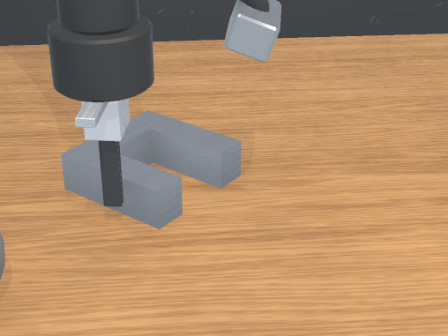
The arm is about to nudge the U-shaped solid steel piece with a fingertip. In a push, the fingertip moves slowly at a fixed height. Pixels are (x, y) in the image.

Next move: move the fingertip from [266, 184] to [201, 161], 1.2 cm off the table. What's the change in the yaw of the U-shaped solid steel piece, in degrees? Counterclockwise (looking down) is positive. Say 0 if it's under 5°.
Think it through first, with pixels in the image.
In the image, it goes mostly left.
The center of mass is at [146, 162].
The push's line passes above the center of mass.
Pushing left, above the center of mass, turns it counterclockwise.
Answer: 14
